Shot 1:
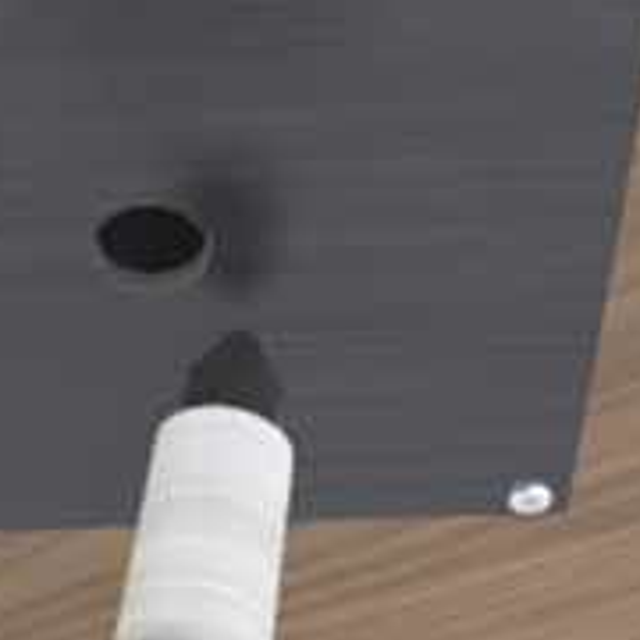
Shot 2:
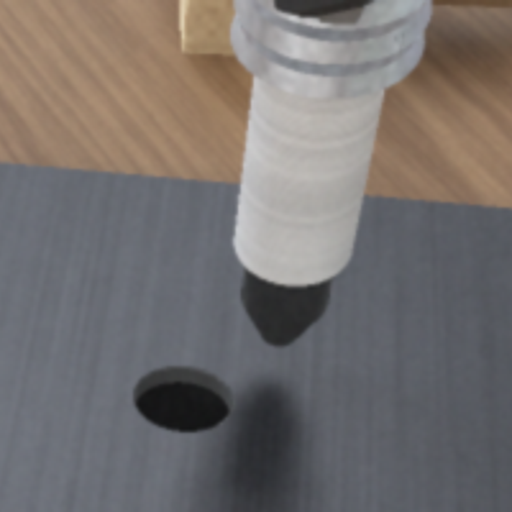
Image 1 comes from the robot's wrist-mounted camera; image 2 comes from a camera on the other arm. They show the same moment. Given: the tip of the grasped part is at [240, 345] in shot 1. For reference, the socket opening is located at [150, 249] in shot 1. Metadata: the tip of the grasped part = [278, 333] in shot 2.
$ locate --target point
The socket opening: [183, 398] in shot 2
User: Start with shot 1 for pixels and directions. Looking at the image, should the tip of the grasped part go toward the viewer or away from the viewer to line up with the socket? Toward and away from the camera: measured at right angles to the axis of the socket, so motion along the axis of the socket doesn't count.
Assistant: toward
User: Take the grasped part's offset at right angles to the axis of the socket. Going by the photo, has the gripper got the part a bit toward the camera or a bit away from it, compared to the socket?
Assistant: A bit away from the camera, 10 mm.
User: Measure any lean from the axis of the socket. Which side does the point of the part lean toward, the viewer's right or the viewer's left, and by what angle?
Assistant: The viewer's right, 8°
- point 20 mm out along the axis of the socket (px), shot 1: [143, 392]
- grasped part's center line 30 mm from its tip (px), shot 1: [204, 575]
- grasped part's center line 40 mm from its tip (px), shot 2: [322, 64]
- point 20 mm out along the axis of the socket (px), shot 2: [200, 266]
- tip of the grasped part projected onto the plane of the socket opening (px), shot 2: [273, 362]
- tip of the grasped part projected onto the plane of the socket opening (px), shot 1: [240, 314]
